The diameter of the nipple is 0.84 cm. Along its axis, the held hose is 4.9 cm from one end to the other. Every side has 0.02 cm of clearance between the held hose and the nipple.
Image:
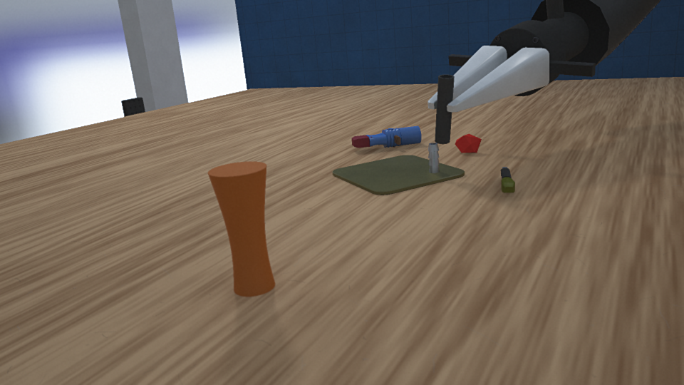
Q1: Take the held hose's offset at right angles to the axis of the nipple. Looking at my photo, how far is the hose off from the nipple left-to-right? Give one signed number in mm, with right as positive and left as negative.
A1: +6.8 mm

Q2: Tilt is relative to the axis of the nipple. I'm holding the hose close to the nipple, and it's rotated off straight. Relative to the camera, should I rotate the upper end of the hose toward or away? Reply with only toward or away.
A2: away

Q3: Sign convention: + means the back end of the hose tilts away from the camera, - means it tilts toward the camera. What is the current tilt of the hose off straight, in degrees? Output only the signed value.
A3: -9

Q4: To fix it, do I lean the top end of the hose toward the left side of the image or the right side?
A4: Left side

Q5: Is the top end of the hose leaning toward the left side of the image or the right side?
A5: Right side

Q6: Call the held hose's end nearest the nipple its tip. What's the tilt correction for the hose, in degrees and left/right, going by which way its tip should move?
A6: 5° right
